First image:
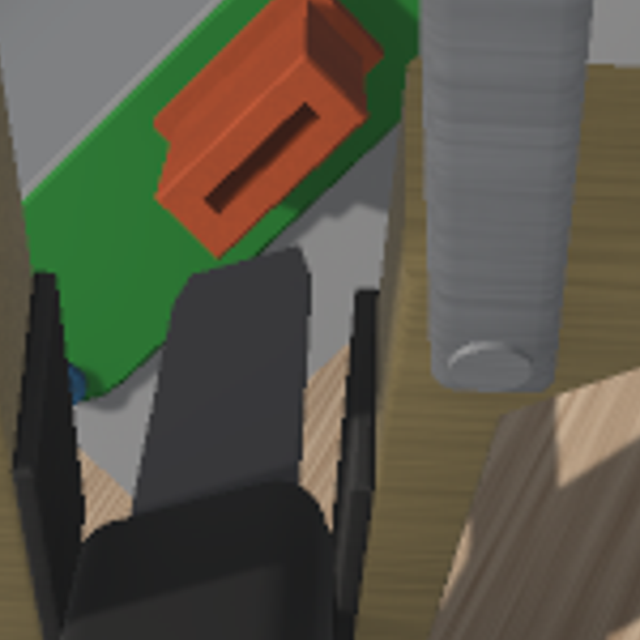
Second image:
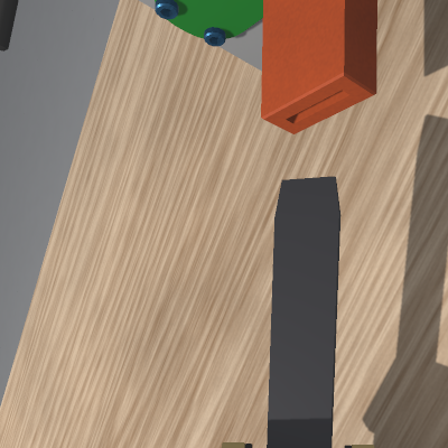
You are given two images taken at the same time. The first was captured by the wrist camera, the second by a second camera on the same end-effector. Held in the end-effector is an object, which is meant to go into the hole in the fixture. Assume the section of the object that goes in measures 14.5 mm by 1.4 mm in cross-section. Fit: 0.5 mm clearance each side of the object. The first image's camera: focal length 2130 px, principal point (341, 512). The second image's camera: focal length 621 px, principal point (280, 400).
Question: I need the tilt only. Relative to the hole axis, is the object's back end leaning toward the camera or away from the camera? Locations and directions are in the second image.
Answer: Away
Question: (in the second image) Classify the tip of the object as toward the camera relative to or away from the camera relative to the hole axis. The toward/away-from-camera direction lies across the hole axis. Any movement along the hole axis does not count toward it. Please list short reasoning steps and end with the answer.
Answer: The second image: leading end at (308, 178), hole at (316, 107)
The first image: leading end at (246, 262), hole at (261, 159)
Let g be the gap along the axis, d the offset away from the second image's camera, and s the offset to the right in the second image
s ≈ -1.5 mm
In the second image it looks 13.8 mm out along the axis: 0.87 g + 0.49 d = 13.8
In the first image it looks 10.9 mm out along the axis: 0.22 g + 0.97 d - 0.11 s = 10.9
Solving: g = 11.0 mm, d = 8.6 mm
Answer: Away
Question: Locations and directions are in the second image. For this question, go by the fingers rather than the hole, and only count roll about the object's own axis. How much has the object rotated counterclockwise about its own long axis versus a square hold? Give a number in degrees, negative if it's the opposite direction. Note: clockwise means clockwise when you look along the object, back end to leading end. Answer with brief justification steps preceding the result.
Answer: Across its leading end, its midline runs from (282, 180) to (335, 176)
Square in the fingers, that would run from (280, 177) to (336, 179)
So it's rolled about 19° counterclockwise
Answer: +19
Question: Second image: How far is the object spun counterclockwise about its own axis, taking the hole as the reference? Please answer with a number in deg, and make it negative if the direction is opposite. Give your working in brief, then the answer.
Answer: Across its leading end, its midline runs from (282, 180) to (335, 176)
Matched to the hole, that would run from (289, 184) to (329, 172)
So it's rolled about 27° clockwise
Answer: -27
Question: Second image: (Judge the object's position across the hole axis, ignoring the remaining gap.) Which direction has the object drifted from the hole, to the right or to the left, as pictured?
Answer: It has drifted to the left.
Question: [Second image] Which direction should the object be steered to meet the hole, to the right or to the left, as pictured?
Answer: It should be steered to the right.
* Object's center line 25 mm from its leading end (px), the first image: (233, 361)
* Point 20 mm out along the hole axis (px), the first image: (256, 204)
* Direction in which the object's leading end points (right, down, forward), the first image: [0.01, -0.48, 0.88]
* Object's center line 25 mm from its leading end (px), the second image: (304, 295)
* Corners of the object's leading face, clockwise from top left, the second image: (281, 180), (335, 176), (336, 177), (282, 181)
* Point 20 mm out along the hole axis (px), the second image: (315, 203)
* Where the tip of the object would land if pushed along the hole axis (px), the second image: (309, 129)
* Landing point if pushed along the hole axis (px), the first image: (249, 235)
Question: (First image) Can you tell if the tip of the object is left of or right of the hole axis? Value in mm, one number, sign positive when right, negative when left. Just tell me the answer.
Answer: -1.4
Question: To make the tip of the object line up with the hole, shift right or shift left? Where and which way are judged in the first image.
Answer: Right
